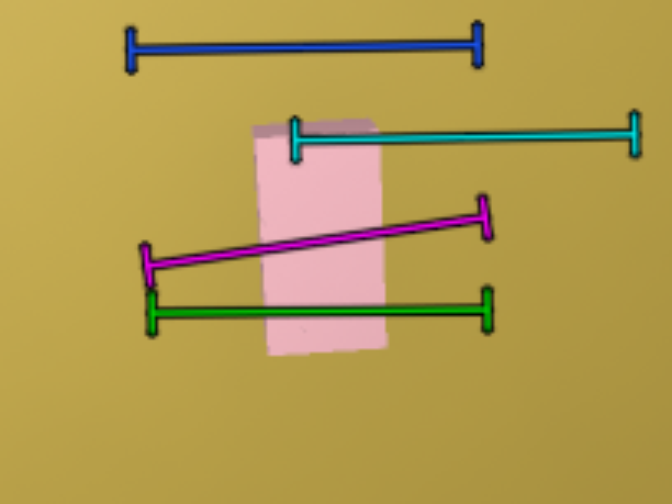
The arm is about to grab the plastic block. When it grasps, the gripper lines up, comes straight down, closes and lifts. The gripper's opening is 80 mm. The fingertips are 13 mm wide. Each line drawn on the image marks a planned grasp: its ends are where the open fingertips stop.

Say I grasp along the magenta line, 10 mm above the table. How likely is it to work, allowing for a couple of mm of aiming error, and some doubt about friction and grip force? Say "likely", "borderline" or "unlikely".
likely
